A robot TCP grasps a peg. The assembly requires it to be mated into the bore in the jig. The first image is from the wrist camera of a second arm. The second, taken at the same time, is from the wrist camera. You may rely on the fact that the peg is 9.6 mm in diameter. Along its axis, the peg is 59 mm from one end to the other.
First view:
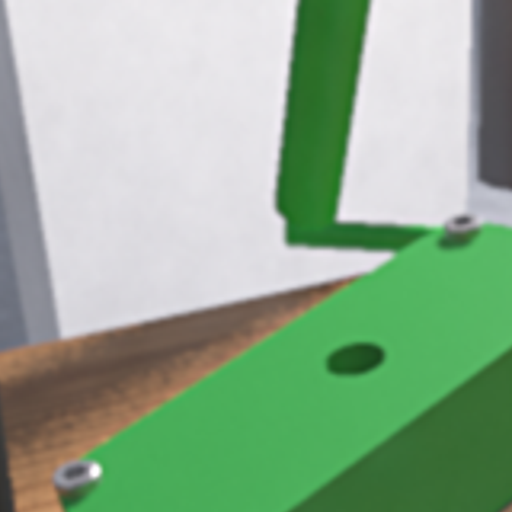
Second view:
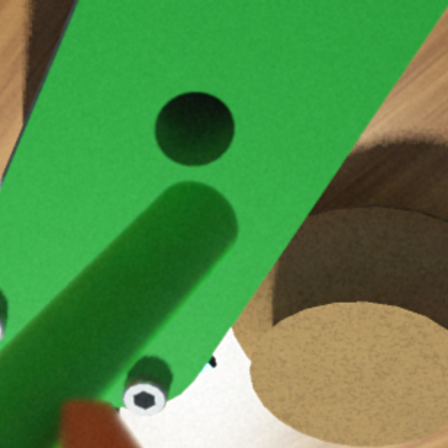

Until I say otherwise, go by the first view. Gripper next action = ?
Swing the peg's rear end 18° left and 10° farther from the camera, pivoting on its tip. Move the peg 3 mm right. Then push it straight in.
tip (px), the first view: [305, 213]
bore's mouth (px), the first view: [355, 359]
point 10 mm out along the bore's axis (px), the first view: [343, 302]
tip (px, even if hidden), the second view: [199, 219]
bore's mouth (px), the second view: [194, 129]
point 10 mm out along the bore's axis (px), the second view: [187, 166]
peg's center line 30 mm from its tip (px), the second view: [58, 369]
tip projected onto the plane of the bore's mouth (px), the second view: [214, 117]
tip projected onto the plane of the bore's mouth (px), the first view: [337, 364]
